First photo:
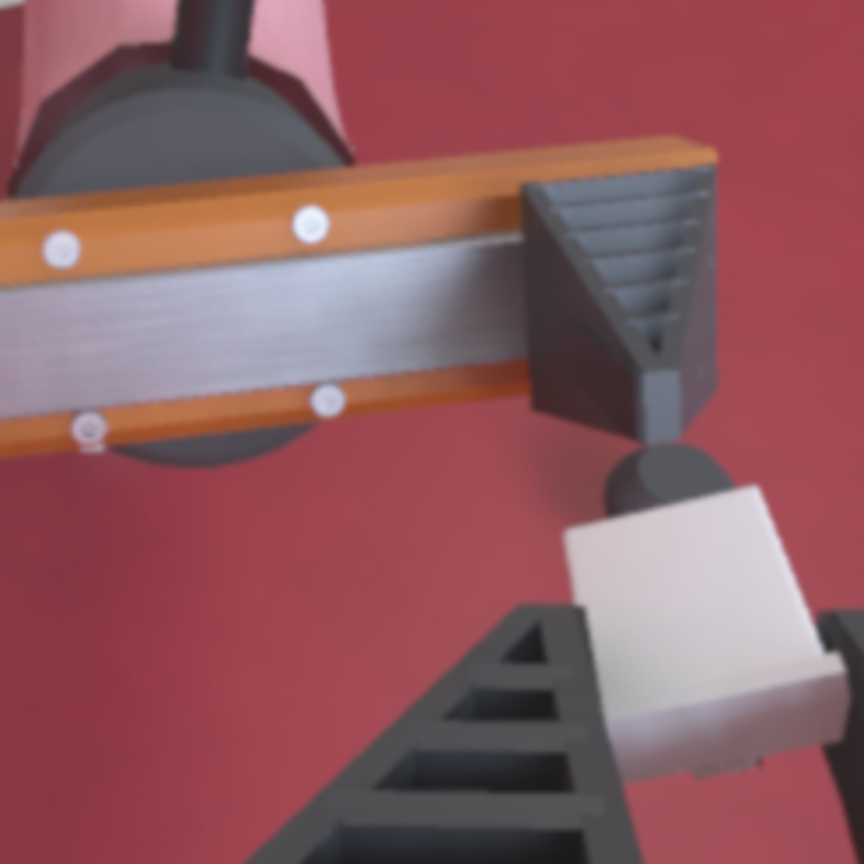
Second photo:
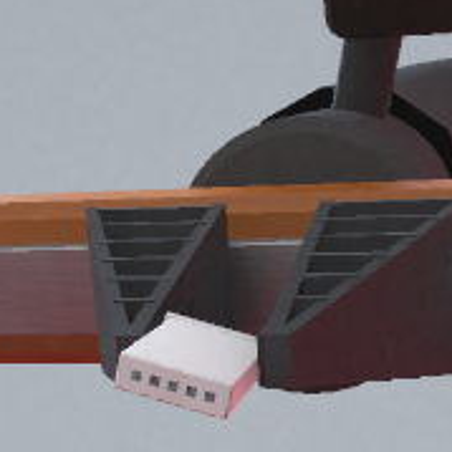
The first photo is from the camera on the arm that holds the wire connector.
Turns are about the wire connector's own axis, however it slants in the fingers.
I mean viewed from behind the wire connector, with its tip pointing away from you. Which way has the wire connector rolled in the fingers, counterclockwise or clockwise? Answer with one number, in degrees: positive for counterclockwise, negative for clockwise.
16
